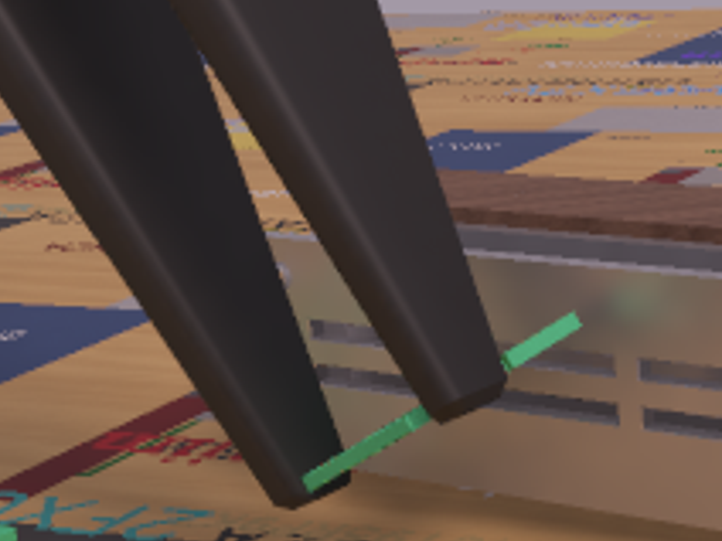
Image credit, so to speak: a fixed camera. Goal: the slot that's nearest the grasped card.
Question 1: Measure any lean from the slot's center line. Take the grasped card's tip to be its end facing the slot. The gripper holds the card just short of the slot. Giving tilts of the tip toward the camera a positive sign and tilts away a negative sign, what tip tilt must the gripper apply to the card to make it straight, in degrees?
-6°
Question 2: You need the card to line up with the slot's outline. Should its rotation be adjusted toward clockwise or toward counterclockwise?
It should be adjusted toward clockwise.
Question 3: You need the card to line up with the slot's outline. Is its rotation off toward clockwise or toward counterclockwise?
It's off toward counterclockwise.
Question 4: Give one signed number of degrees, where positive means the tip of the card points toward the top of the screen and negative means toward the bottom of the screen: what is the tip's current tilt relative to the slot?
7
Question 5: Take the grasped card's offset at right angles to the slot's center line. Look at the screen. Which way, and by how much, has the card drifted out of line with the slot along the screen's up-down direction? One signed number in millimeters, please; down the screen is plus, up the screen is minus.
-1.5 mm
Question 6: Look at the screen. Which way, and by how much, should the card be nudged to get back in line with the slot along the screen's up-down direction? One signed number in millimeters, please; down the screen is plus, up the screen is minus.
+1.5 mm
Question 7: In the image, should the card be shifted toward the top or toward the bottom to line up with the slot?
Toward the bottom
